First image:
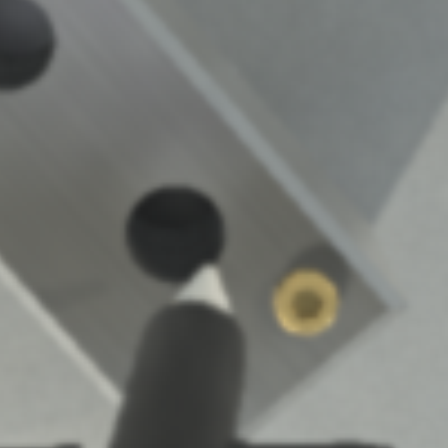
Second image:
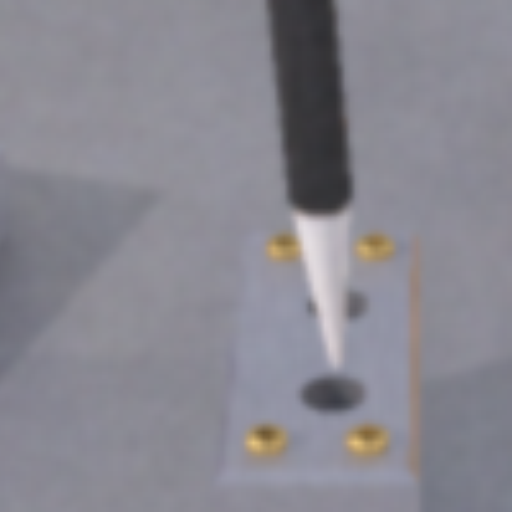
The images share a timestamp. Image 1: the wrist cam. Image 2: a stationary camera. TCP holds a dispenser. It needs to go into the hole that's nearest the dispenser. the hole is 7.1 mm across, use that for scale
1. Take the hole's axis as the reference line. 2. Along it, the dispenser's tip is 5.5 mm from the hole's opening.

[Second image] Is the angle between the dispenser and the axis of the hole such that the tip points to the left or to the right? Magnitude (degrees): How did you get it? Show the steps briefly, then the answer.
Tip at (337, 362)
30 mm back along its center line: (309, 88)
If it were straight, that would be at (330, 93)
The difference has a component of 20.8 px to the left
At about 10.46 px/mm, that's 20.8 / 10.46 = 2.0 mm
Its rear end leans asin(2.0 / 30) = 4° that way, so its tip points to the right
Final answer: right, 4 deg
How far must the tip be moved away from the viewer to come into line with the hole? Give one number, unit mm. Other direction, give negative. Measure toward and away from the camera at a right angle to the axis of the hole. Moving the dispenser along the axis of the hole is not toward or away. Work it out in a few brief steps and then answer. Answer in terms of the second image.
The second image: tip at (337, 362), hole at (333, 394)
The first image: tip at (208, 274), hole at (175, 234)
Let g be the gap along the axis, d the offset away from the second image's camera, and s the offset to the right in the second image
s ≈ 0.5 mm
In the second image it looks 3.2 mm out along the axis: 0.84 g + 0.54 d = 3.2
In the first image it looks 2.9 mm out along the axis: 0.22 g - 0.75 d - 0.62 s = 2.9
Solving: g = 5.5 mm, d = -2.7 mm
Final answer: 2.7
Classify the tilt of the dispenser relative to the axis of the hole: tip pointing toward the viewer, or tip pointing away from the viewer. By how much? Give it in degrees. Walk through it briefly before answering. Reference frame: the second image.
If it were straight, the dispenser would be seen about 58° from end-on
It's seen about 61° from end-on
Its rear end leans 61 - 58 = 3° away from the viewer, so its tip points toward the viewer
Final answer: toward, 3 deg
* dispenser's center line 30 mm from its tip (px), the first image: (180, 410)
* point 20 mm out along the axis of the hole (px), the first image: (180, 306)
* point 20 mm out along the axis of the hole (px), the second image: (328, 224)
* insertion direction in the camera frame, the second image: [0.02, 0.79, 0.61]
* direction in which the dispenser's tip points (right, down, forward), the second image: [0.08, 0.82, 0.57]
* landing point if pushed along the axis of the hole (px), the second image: (338, 407)
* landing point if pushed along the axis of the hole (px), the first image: (206, 256)
